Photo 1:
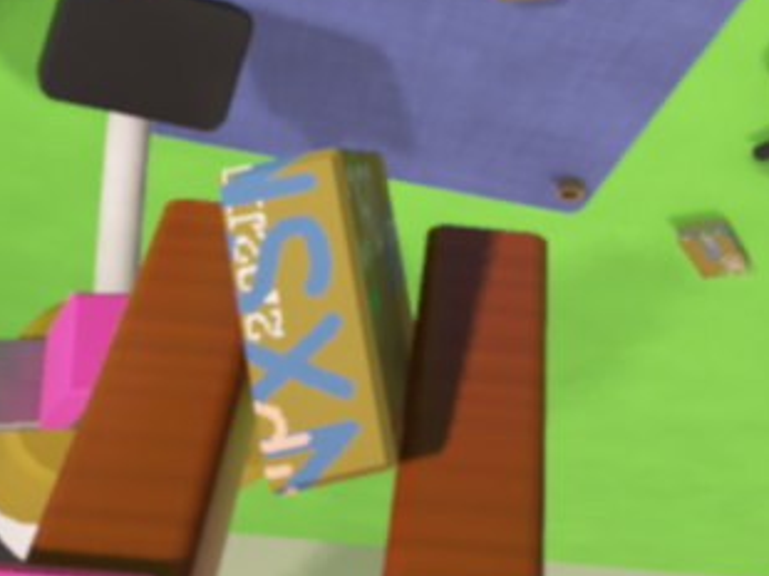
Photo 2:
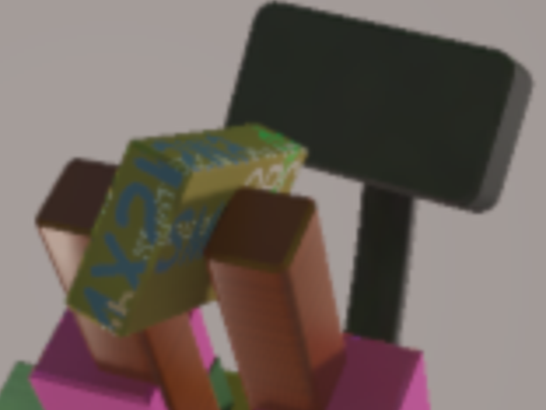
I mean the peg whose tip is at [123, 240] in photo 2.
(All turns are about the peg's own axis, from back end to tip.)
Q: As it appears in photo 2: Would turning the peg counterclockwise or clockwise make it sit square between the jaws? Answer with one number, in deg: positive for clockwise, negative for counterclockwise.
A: -17
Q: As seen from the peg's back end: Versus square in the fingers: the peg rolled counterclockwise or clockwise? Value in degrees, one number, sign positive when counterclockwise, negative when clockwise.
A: 17
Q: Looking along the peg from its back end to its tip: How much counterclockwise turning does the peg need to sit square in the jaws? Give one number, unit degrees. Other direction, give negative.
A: -17
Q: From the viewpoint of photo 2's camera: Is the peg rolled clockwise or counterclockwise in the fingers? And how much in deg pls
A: Clockwise, 17 degrees
